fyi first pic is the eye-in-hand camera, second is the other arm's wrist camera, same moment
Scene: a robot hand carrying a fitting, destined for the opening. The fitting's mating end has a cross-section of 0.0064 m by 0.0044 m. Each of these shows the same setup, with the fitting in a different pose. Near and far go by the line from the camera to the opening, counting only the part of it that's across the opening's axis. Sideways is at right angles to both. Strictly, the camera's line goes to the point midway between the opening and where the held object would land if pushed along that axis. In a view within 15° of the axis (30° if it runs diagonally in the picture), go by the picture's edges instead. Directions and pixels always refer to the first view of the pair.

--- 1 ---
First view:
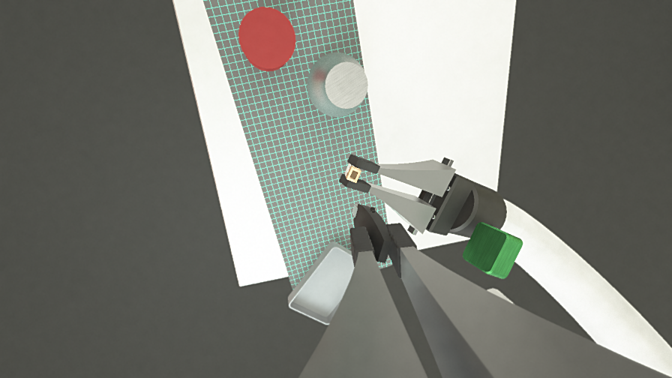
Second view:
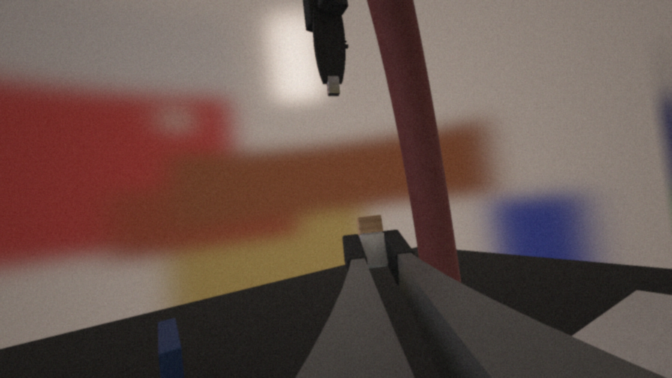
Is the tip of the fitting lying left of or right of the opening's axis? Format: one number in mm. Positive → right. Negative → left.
-5.0
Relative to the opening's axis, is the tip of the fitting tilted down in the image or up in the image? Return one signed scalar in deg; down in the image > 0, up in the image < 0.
-1
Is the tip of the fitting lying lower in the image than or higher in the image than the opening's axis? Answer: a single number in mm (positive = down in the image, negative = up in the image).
7.8
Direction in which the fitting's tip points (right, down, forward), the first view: [-0.14, -0.25, 0.96]

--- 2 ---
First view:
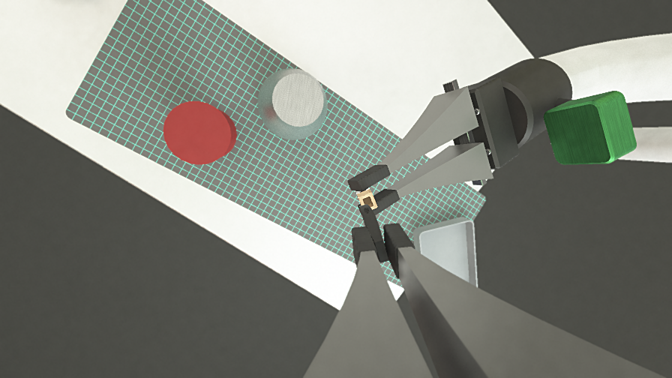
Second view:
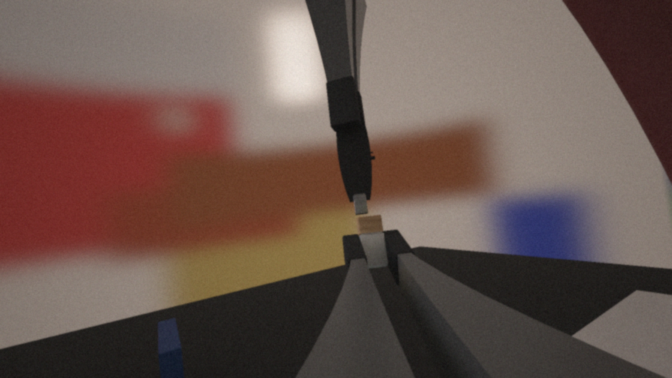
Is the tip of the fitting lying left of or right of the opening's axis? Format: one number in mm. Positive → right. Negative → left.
-4.2
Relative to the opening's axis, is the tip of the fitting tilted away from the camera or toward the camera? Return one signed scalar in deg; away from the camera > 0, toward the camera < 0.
1
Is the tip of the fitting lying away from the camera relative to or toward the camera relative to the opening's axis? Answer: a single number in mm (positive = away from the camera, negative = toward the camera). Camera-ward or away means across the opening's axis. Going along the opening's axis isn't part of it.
2.2
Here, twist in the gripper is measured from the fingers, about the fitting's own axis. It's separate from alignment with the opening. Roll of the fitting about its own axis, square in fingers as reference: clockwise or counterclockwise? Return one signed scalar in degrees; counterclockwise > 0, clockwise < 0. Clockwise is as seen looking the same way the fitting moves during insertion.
11
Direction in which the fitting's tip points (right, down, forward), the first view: [-0.04, -0.24, 0.97]

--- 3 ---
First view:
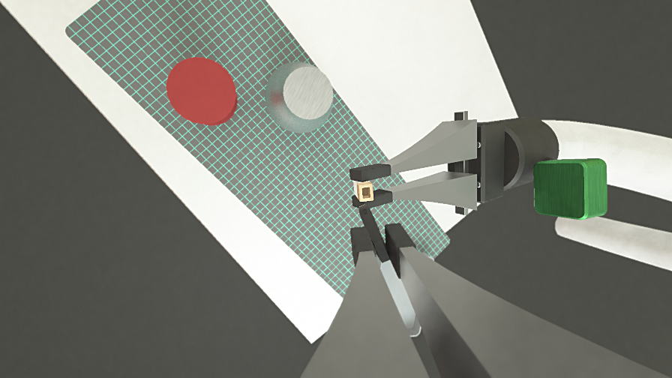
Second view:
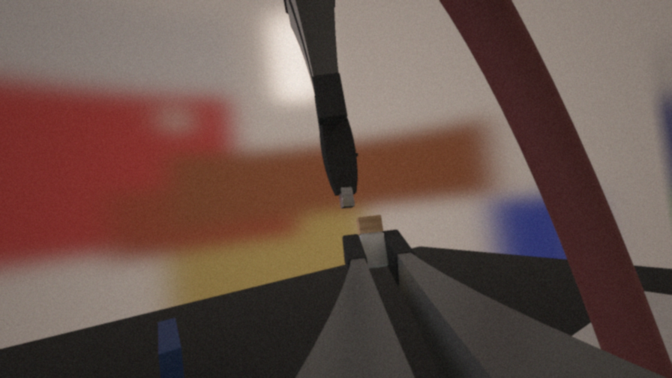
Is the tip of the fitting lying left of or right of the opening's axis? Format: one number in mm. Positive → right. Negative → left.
-2.4
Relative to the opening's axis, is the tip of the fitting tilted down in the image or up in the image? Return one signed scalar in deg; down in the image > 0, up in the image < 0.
-2
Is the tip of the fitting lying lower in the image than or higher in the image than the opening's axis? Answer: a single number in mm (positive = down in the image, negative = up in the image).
9.3
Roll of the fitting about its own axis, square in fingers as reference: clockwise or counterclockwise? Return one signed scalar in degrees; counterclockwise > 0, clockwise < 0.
18
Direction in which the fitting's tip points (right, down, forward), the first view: [-0.04, -0.24, 0.97]

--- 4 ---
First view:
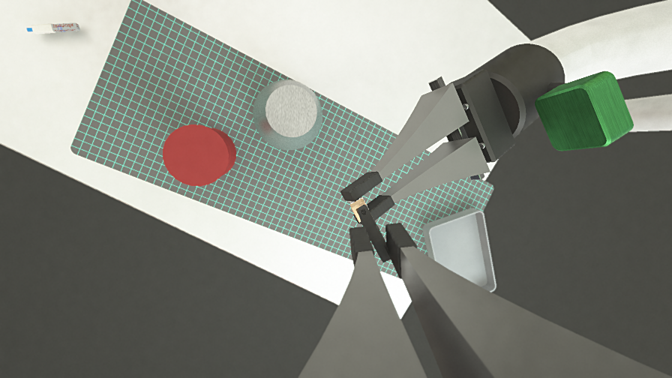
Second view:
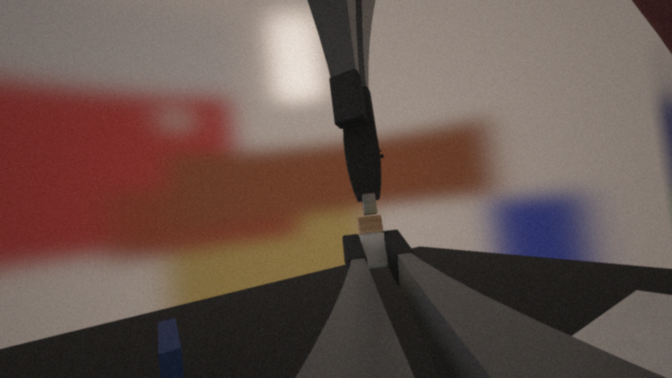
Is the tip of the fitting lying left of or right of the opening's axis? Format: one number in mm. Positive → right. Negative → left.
2.1
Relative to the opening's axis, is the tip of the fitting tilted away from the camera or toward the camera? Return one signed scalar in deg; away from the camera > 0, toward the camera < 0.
0
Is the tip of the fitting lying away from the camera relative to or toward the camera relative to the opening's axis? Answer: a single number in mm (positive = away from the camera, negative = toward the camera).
-1.3
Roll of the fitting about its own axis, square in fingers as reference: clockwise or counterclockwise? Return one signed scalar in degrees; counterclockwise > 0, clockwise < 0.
23
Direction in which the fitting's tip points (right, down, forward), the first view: [-0.04, -0.24, 0.97]
